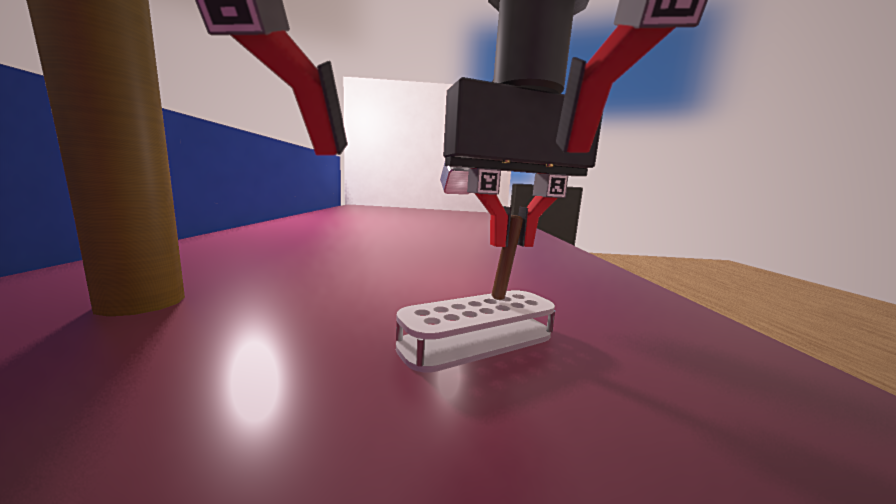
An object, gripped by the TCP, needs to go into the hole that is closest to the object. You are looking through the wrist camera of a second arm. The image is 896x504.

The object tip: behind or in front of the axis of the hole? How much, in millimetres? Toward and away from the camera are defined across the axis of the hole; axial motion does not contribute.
Unclear from this view: somewhere between 7 mm in front and 3 mm behind. A closer look or another angle would help.
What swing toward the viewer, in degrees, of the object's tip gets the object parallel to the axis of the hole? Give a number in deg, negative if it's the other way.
-2
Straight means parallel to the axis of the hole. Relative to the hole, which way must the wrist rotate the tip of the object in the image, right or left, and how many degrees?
Right, 7 degrees
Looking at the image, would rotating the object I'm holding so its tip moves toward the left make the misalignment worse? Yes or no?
Yes
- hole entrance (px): (490, 301)
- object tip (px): (497, 298)
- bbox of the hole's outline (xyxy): [483, 298, 497, 303]
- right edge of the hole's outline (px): (497, 302)
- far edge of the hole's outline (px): (490, 298)
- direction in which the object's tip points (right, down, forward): [-0.18, 0.96, 0.20]
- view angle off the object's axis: 72°
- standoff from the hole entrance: 3 mm
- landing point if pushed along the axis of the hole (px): (497, 302)
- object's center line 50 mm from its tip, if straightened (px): (503, 236)
